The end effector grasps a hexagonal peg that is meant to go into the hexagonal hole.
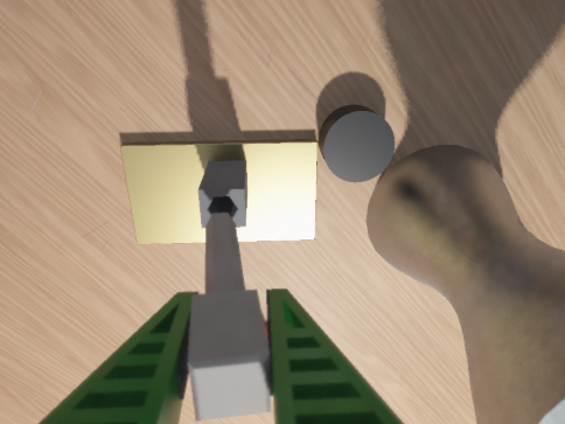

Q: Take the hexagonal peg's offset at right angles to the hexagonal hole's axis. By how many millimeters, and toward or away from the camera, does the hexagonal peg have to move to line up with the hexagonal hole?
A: 1.1 mm toward the camera.

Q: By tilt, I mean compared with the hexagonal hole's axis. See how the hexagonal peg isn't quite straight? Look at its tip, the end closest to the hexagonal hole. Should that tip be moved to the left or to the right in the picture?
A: Right

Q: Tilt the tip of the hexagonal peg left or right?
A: Right
